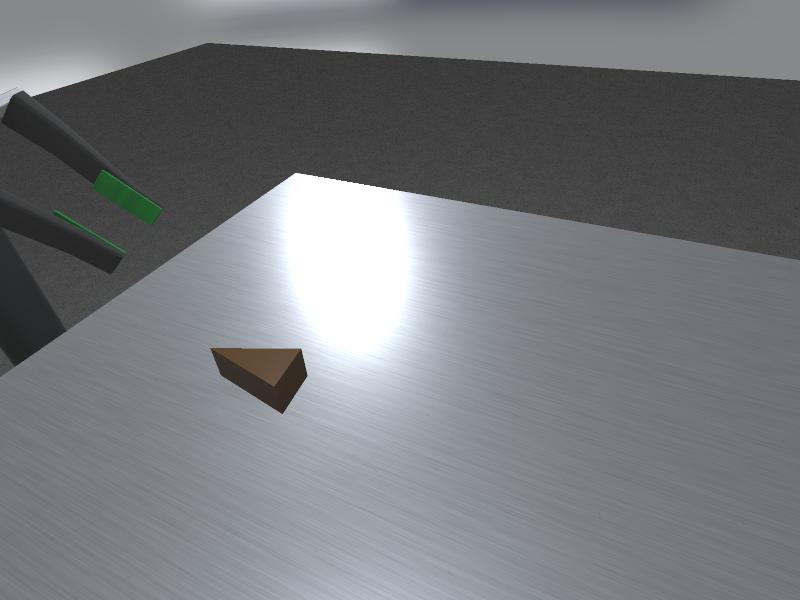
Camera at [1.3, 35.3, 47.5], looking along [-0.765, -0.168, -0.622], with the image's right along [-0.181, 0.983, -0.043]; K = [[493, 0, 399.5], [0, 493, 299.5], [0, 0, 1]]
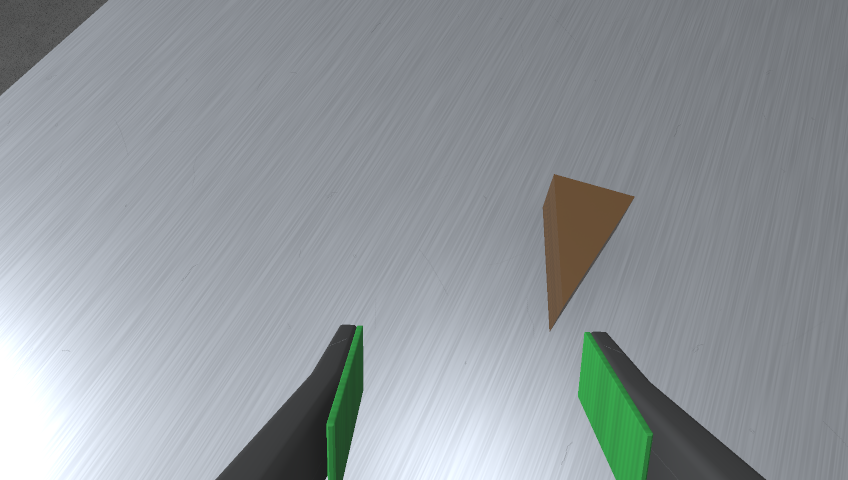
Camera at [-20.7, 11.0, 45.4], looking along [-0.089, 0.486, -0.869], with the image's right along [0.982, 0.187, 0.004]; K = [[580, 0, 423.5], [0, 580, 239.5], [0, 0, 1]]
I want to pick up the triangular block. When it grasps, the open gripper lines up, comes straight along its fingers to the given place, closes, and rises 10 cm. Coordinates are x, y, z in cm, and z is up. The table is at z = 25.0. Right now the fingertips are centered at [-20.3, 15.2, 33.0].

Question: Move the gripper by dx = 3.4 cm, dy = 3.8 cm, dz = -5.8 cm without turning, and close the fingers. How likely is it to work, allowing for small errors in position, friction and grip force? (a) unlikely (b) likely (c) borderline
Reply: a

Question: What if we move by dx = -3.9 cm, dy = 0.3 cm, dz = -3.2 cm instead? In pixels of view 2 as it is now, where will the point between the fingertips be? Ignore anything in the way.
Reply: [326, 362]
